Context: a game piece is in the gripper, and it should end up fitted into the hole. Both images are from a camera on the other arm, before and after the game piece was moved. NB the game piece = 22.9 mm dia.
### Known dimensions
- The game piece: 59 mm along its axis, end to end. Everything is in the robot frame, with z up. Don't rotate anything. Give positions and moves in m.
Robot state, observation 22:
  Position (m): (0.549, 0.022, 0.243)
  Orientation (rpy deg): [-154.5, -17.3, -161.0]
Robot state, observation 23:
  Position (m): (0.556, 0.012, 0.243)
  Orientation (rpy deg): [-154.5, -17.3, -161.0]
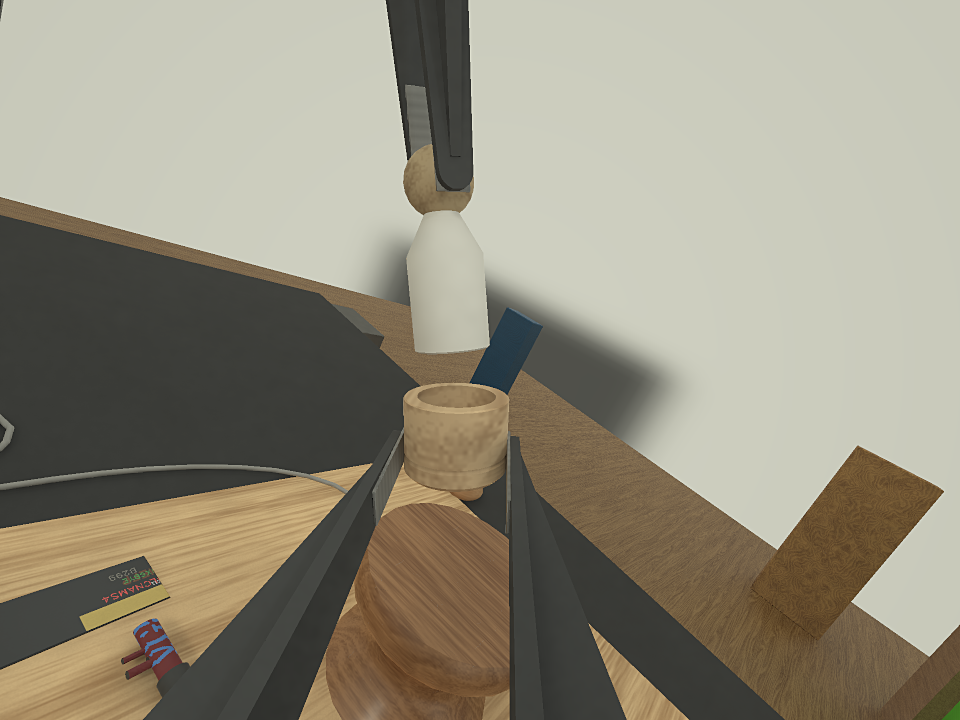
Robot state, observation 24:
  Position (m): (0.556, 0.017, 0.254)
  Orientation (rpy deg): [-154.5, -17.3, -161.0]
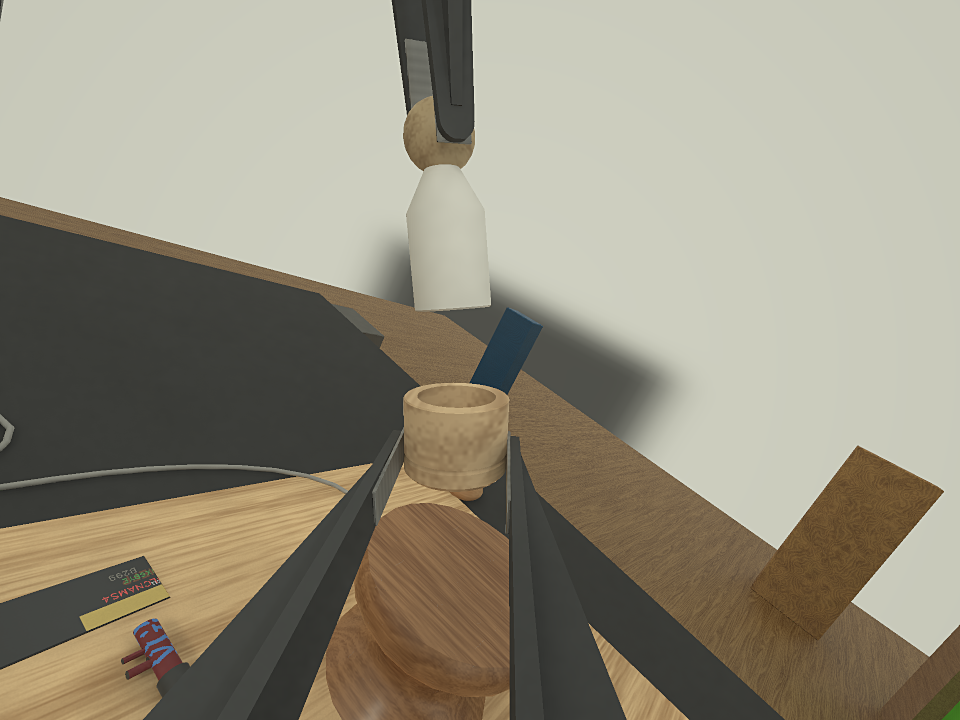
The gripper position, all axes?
(0.556, 0.017, 0.254)

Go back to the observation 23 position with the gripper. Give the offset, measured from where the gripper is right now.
(0.000, -0.005, -0.011)
